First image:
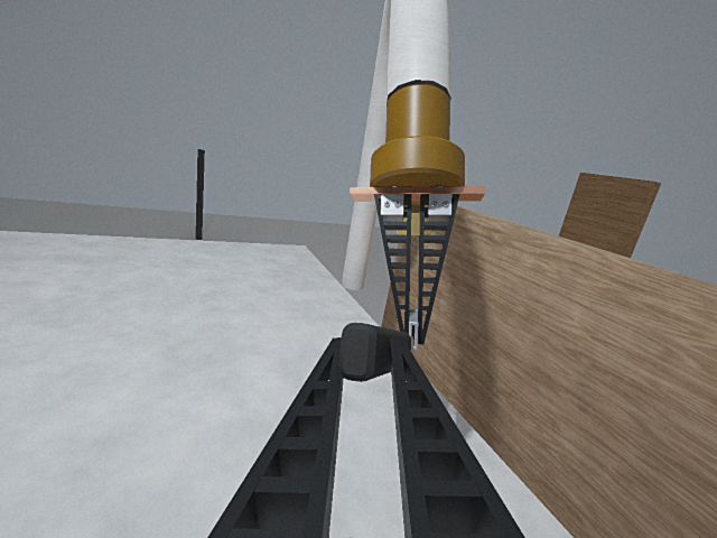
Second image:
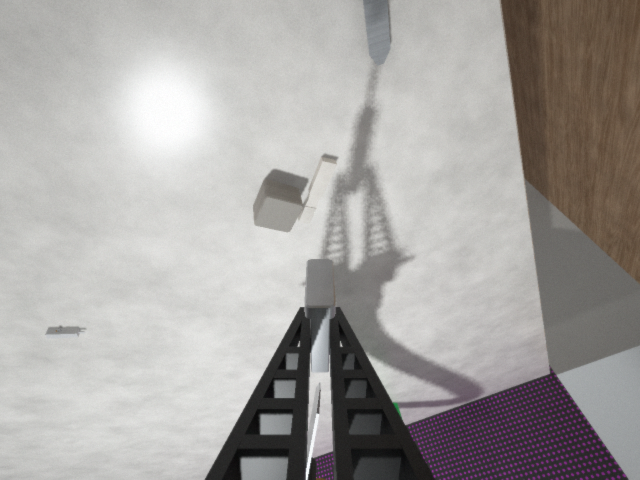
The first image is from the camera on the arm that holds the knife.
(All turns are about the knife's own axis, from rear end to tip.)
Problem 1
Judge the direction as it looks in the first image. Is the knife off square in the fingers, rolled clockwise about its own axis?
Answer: Yes
